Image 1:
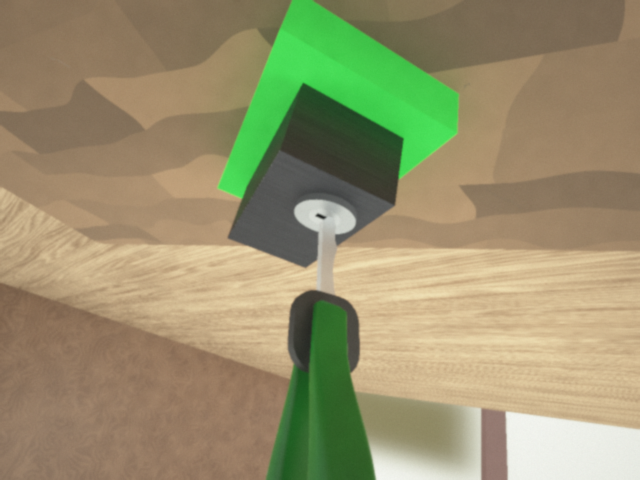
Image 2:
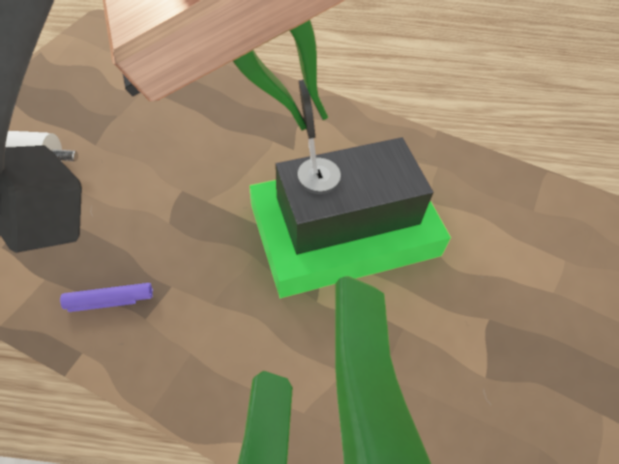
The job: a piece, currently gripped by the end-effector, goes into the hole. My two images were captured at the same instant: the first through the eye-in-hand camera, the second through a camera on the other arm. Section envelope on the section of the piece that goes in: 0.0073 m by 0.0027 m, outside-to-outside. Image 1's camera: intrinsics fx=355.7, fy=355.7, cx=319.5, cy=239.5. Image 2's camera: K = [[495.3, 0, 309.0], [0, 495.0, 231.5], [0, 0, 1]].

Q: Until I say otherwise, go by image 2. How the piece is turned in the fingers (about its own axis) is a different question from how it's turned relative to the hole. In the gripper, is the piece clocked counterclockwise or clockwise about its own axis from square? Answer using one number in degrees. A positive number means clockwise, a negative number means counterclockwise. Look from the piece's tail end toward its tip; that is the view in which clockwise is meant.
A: 5.4

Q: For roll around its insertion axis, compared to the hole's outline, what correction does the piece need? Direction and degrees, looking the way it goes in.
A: Counterclockwise 8.4°

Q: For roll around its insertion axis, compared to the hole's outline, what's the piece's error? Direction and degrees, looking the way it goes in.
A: Clockwise 8.4°

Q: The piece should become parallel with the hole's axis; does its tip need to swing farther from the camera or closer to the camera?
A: farther

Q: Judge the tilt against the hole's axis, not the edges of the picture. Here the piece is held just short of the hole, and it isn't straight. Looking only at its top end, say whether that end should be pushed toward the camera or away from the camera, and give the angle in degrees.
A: Toward the camera, 5.2°
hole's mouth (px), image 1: (324, 218)
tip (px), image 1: (328, 218)
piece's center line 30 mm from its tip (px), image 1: (326, 288)
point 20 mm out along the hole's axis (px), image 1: (314, 261)
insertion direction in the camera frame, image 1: [0.20, -0.87, 0.45]
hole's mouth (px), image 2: (319, 174)
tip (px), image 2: (315, 172)
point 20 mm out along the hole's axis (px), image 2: (321, 151)
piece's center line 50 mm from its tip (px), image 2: (306, 103)
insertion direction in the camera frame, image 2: [-0.04, 0.55, 0.83]
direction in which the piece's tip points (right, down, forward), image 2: [0.10, 0.63, 0.77]
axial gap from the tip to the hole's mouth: 0.9 mm
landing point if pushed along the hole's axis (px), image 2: (315, 173)
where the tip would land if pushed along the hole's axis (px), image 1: (329, 216)

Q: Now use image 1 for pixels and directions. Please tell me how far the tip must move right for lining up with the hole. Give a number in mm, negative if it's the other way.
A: -1.6
